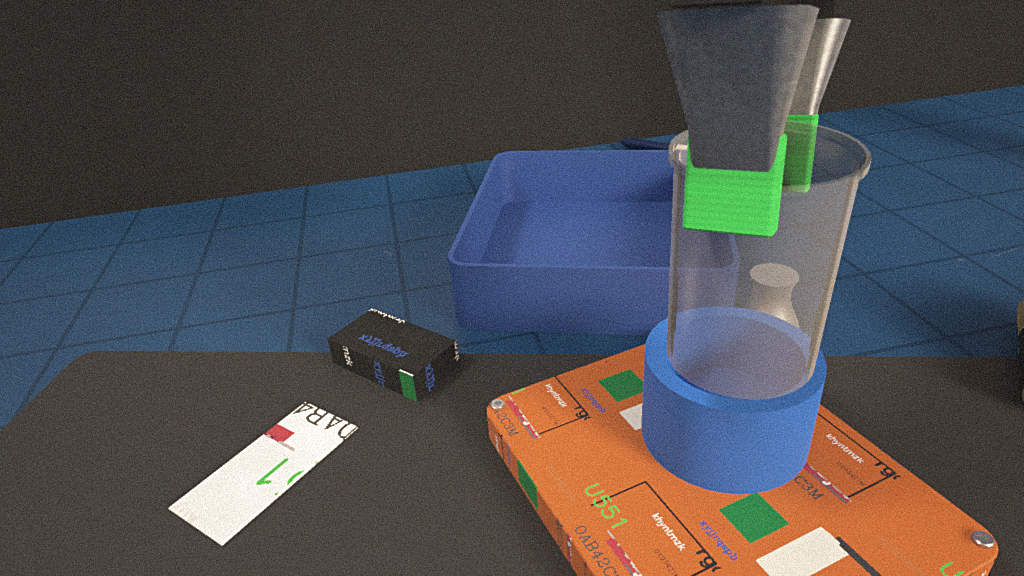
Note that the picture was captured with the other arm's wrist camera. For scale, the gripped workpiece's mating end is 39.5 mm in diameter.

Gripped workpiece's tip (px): (738, 352)
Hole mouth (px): (732, 353)
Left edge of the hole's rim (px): (663, 343)
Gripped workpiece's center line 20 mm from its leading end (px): (746, 292)
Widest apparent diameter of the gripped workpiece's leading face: 149 px
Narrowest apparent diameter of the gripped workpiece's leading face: 83 px
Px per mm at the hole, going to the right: 3.1
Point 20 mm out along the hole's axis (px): (739, 304)
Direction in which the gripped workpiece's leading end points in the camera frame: [0.07, 0.85, 0.53]

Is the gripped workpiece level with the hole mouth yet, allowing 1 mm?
No
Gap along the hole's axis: 24 mm
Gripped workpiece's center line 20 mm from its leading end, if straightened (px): (746, 292)
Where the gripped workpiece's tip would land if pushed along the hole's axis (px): (729, 416)

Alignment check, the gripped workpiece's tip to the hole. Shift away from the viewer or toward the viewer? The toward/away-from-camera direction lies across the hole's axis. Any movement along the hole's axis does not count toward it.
Away

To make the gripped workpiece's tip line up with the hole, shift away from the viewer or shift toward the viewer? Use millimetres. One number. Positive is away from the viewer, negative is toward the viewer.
31
